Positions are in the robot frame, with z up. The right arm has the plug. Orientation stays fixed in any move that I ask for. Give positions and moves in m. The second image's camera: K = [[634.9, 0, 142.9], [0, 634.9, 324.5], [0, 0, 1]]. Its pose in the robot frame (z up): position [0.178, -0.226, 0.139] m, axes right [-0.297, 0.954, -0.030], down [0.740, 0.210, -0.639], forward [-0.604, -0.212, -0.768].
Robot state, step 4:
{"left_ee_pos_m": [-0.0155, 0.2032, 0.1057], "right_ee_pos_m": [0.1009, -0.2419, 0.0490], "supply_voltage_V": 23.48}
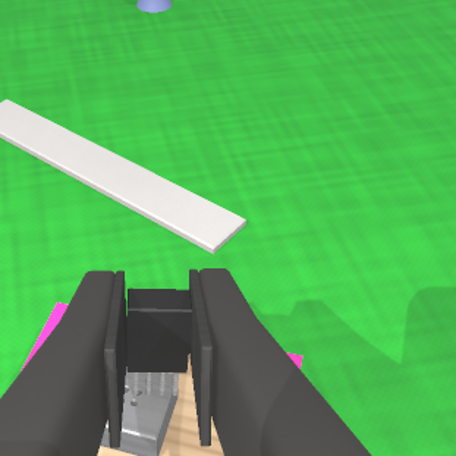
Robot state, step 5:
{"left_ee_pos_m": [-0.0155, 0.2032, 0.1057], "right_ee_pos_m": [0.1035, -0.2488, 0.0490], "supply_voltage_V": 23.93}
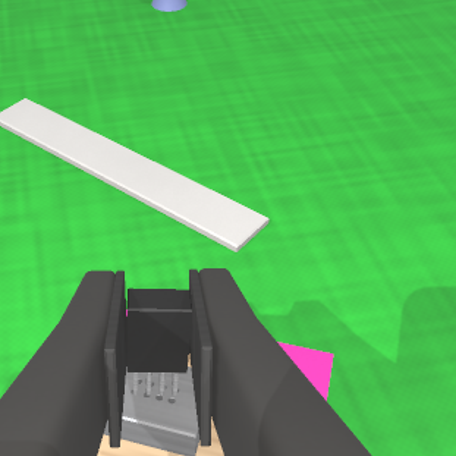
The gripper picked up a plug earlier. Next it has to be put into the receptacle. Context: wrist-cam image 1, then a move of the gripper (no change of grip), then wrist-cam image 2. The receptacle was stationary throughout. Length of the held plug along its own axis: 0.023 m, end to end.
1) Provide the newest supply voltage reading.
23.93 V
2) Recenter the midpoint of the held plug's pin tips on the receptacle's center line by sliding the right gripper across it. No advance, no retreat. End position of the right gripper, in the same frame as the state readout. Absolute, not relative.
[0.1035, -0.2488, 0.0490]
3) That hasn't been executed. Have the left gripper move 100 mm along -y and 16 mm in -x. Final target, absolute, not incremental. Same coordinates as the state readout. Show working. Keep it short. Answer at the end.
Now at [-0.0155, 0.2032, 0.1057]
Move by [-0.0160, -0.1000, 0.0000]
x: -0.0155 - 0.0160 = -0.0315
y: 0.2032 - 0.1000 = 0.1032
z: 0.1057 + 0.0000 = 0.1057
So: [-0.0315, 0.1032, 0.1057]
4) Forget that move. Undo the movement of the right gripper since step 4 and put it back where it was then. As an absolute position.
[0.1009, -0.2419, 0.0490]
